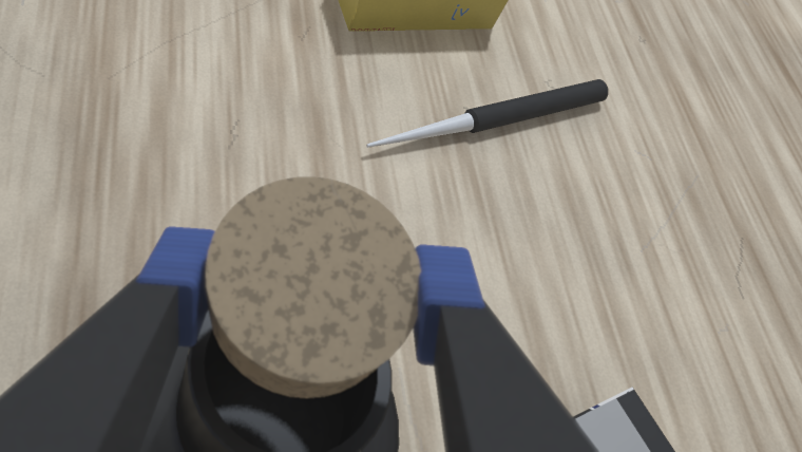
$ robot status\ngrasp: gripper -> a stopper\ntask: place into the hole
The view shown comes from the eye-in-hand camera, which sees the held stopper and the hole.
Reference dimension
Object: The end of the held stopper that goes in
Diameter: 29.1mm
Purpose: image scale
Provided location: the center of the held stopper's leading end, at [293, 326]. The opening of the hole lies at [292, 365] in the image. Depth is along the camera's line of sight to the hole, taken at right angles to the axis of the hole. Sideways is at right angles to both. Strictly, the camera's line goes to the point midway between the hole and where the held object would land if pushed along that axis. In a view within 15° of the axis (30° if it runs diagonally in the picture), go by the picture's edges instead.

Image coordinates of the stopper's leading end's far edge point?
[322, 271]
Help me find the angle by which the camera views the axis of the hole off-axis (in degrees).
23.5
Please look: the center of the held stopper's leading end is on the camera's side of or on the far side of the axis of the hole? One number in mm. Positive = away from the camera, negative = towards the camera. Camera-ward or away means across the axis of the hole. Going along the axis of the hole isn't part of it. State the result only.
4.1
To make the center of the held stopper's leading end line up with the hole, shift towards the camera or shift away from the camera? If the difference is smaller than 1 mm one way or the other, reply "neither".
Towards
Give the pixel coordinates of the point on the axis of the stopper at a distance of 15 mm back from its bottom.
[307, 293]
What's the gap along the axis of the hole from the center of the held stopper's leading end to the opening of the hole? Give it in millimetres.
4.6 mm
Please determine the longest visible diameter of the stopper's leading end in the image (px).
134
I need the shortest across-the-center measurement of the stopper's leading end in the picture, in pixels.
127
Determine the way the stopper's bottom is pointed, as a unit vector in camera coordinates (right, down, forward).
[-0.16, 0.50, 0.85]
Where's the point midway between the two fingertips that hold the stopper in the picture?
[314, 265]
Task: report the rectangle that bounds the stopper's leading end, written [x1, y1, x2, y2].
[227, 264, 359, 393]
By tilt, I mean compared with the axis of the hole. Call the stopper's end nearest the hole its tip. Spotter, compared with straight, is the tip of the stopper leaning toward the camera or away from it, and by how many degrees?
Away from the camera, 6.0°
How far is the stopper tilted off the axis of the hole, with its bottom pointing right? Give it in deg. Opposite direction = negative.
1.2
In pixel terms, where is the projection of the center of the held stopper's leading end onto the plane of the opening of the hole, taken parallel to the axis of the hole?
[288, 336]
